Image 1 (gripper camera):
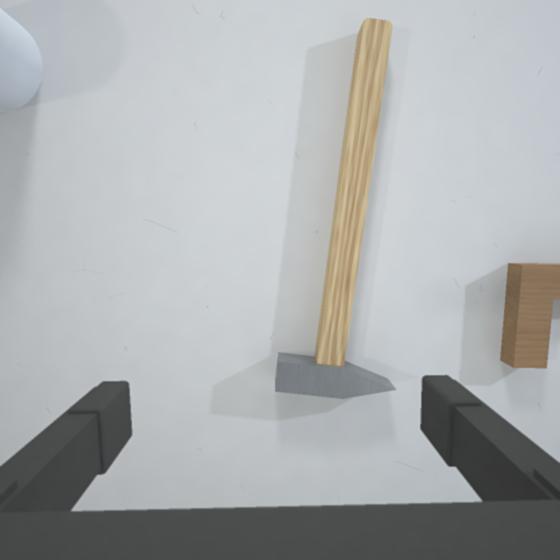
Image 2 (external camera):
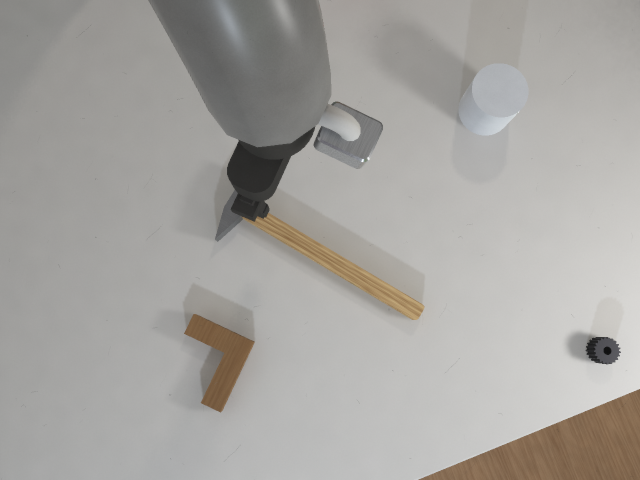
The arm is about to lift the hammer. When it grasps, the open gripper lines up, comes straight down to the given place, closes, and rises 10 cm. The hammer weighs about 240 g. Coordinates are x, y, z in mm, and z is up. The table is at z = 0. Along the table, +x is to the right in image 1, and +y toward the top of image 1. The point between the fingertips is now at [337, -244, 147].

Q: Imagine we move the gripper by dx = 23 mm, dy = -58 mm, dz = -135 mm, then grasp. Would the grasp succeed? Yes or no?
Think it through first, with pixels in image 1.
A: Open fingertips: [243, 400] and [375, 397]
Their height above the table: 12 mm
Way in: a finger hits the hammer at [391, 390].
Answer: No

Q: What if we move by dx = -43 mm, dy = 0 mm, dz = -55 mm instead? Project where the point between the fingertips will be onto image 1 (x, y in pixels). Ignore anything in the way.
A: [180, 352]

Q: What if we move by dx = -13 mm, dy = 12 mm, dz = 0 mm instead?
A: [235, 367]

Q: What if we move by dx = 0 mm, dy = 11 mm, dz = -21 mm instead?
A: [276, 350]

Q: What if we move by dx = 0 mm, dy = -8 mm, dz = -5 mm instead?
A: [276, 423]
